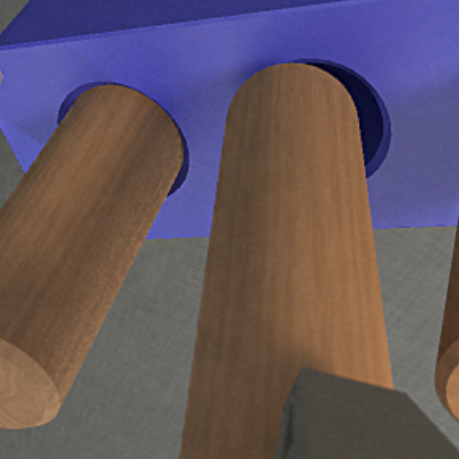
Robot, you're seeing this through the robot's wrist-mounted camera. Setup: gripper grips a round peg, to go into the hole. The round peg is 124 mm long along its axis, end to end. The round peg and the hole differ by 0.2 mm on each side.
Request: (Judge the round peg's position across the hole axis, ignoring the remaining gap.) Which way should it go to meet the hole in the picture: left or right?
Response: Right
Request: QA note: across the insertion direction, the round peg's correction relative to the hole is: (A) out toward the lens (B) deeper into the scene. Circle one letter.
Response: B
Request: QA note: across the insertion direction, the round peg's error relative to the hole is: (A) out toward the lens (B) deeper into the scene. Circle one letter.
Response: A
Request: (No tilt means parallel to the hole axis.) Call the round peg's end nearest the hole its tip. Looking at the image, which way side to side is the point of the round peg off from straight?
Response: Left
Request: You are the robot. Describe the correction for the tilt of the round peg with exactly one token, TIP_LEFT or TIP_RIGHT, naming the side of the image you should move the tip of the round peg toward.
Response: TIP_RIGHT
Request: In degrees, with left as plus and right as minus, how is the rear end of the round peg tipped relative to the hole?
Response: -9°
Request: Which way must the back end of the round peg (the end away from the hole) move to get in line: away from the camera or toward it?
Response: Away from the camera
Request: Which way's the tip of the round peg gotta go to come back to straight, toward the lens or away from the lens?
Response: Toward
